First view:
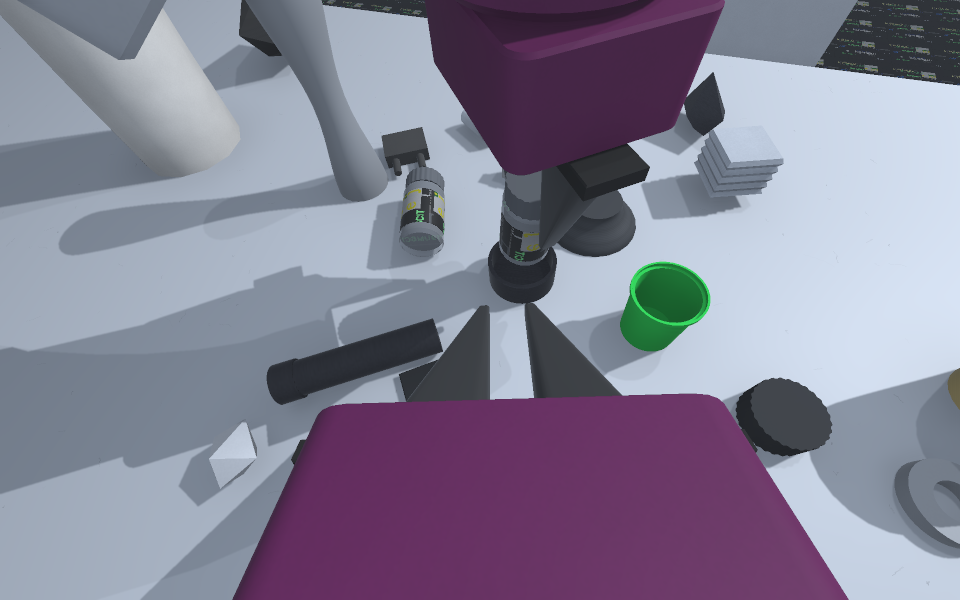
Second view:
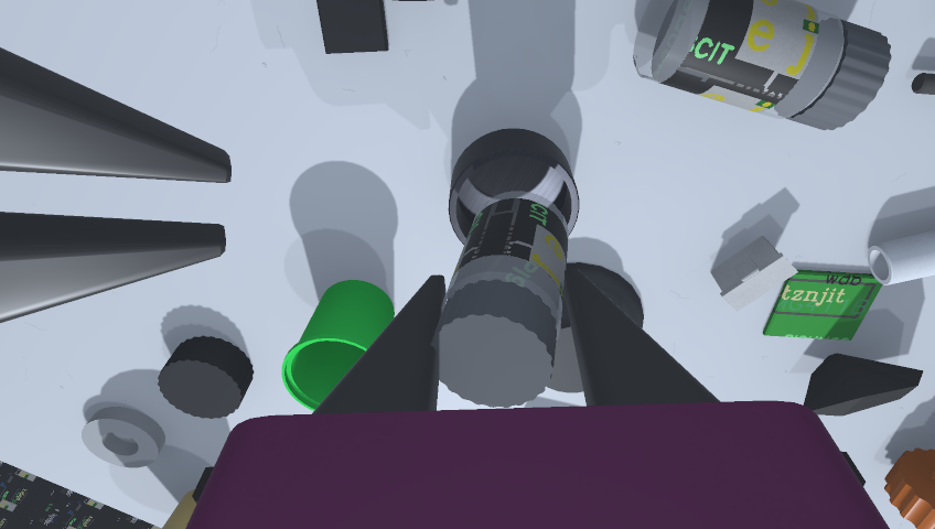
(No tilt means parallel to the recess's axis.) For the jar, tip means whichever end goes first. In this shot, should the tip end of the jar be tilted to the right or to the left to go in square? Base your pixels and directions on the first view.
It should be tilted to the right.
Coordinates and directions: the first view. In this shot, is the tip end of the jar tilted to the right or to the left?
It's tilted to the left.
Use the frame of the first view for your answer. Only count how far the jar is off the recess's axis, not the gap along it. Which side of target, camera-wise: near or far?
Far.
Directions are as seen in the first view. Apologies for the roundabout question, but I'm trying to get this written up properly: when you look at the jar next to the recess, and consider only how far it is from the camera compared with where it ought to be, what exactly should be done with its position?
Move it closer to the camera
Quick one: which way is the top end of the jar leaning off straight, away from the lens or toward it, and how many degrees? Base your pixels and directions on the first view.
Toward the lens, 9°
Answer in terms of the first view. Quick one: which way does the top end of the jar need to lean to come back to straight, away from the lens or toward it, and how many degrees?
Away from the lens, 9°
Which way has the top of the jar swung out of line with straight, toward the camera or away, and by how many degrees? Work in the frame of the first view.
Toward the camera, 9°
